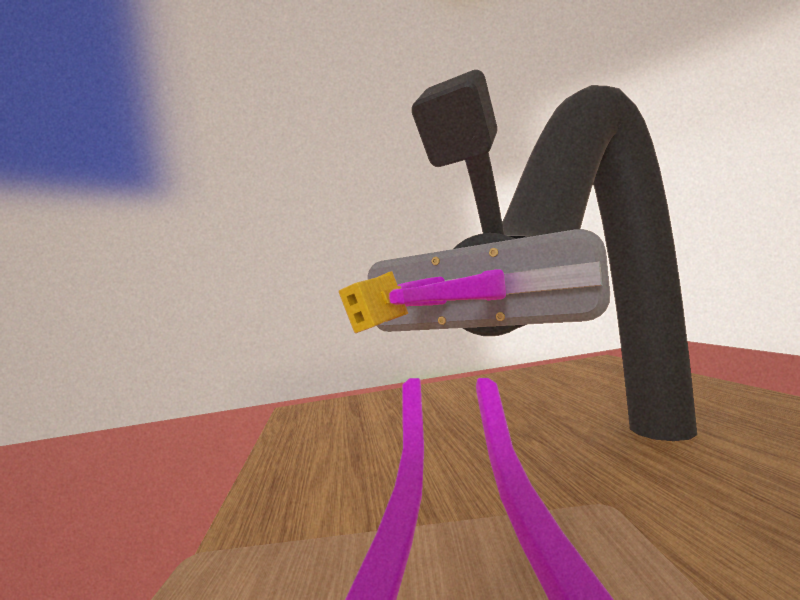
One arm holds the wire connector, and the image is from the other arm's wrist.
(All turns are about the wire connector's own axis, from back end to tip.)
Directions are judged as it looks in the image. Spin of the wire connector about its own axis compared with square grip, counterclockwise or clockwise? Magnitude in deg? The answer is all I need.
Counterclockwise, 14°
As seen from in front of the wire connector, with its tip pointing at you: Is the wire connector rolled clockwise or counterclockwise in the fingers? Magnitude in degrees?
Counterclockwise, 14°
